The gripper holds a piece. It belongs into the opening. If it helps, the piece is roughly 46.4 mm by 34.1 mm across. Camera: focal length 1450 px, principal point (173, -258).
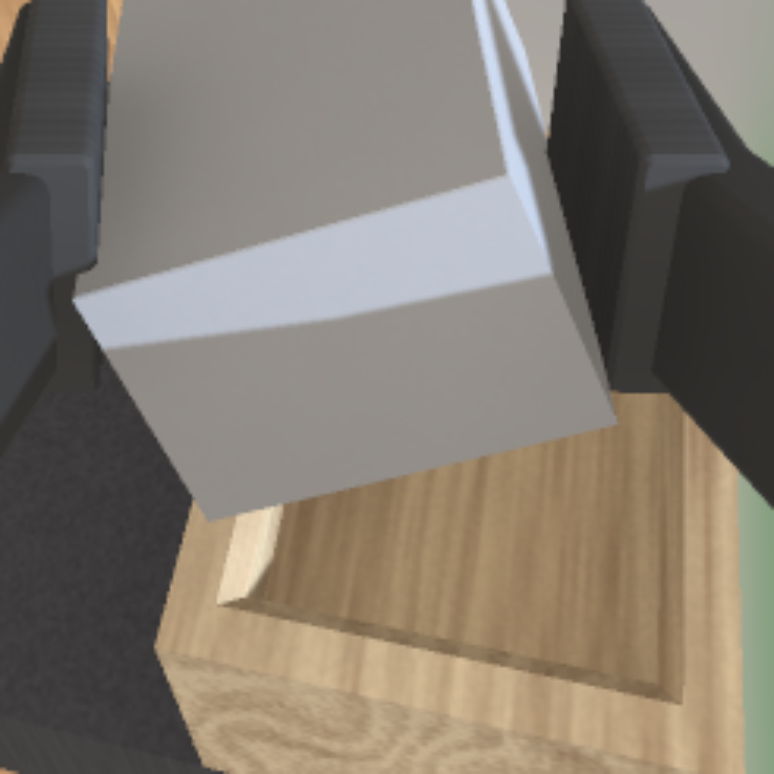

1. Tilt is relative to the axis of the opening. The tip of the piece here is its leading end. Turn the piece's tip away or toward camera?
away

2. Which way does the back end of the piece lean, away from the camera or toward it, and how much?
Away from the camera, 10.5 degrees.

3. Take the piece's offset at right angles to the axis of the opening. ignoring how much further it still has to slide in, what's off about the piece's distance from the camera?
it's too far

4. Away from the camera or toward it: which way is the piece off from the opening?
away

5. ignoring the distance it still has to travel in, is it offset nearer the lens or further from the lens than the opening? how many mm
further from the lens, 2.9 mm

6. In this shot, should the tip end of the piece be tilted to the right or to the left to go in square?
It should be tilted to the left.

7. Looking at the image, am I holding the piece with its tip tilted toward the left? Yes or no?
No

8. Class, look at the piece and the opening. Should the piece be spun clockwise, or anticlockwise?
clockwise

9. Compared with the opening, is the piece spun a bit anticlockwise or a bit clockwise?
anticlockwise

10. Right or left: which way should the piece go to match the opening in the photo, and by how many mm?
Right, 6.4 mm

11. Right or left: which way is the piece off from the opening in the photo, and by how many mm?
Left, 6.4 mm
